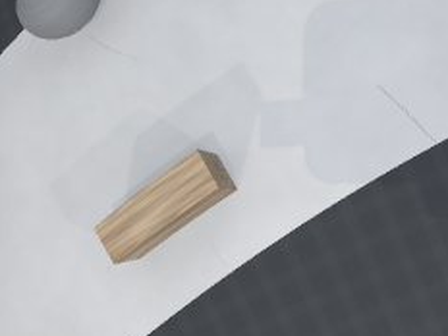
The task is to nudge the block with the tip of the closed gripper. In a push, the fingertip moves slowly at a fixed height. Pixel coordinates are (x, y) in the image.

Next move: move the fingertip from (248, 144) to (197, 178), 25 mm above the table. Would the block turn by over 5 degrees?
No
